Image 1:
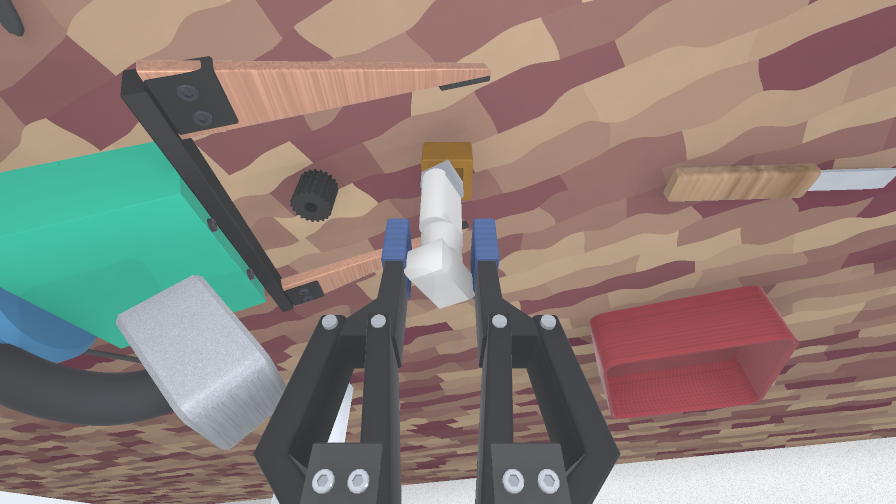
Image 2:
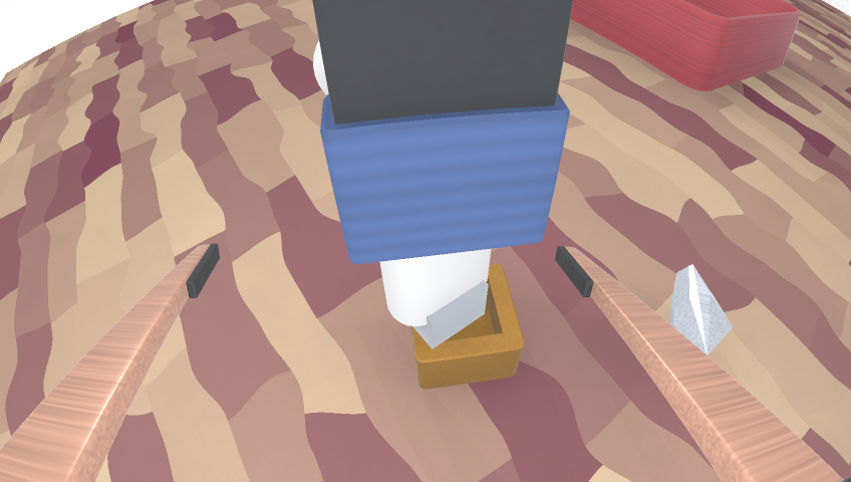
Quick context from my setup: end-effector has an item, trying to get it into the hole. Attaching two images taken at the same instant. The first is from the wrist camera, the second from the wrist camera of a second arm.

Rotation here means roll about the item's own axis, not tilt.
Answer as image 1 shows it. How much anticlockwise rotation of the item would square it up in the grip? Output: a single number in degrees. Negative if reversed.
-29

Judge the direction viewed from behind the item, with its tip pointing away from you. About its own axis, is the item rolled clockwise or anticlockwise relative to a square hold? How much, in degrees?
Anticlockwise, 29 deg

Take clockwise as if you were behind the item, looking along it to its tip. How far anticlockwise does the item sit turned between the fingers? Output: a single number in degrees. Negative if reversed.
29

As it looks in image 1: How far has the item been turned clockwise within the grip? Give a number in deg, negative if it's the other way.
-29
